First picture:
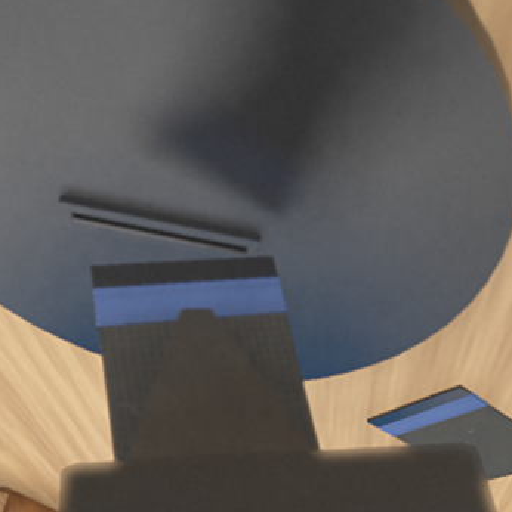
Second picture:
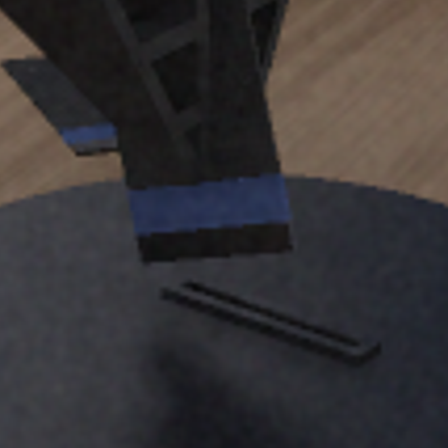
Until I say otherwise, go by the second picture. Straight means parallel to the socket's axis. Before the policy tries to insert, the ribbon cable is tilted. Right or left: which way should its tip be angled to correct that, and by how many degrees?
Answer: Left, 13 degrees
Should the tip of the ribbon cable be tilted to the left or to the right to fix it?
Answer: The tip should be tilted to the left.
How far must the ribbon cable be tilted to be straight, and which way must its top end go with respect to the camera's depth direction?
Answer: 18 degrees, top end toward the camera
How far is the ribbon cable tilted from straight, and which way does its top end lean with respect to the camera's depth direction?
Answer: 18 degrees, top end away from the camera
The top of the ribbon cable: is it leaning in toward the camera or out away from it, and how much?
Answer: Out away from the camera, 18 degrees
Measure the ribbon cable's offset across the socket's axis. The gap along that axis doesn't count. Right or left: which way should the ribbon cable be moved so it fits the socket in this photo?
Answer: right
